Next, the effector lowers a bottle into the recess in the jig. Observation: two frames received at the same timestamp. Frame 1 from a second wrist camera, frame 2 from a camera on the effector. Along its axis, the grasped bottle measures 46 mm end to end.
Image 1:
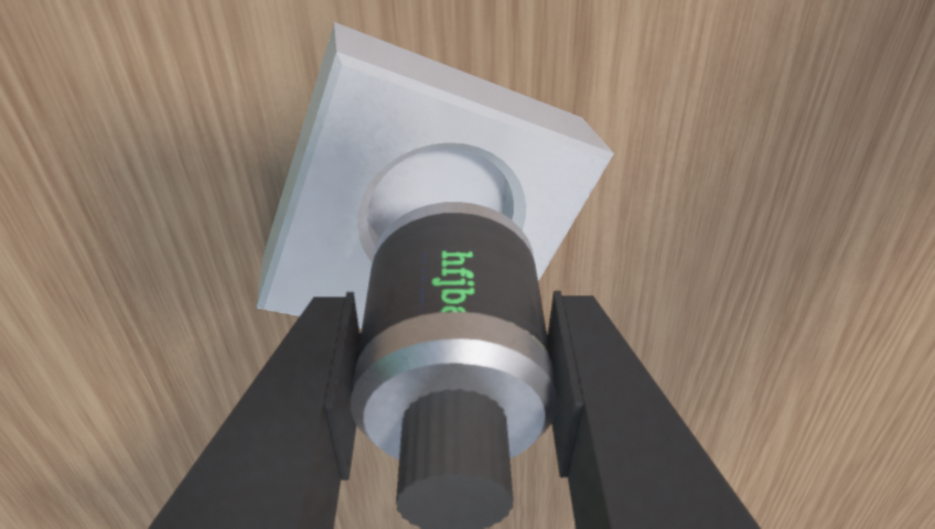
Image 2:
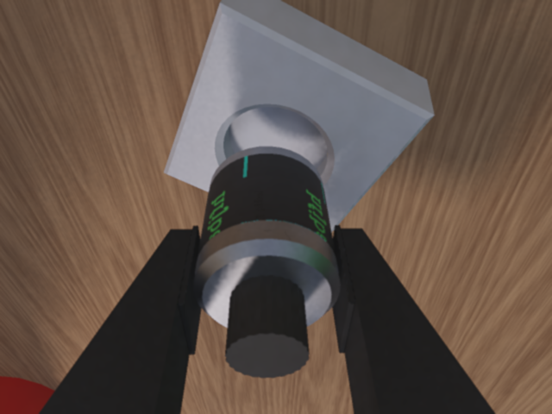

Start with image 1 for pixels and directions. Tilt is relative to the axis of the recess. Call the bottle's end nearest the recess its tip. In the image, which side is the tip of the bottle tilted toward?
Right
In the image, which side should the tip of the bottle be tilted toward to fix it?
Left
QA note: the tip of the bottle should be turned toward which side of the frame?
Left
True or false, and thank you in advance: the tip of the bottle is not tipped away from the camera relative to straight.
True
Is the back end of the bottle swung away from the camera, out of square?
Yes
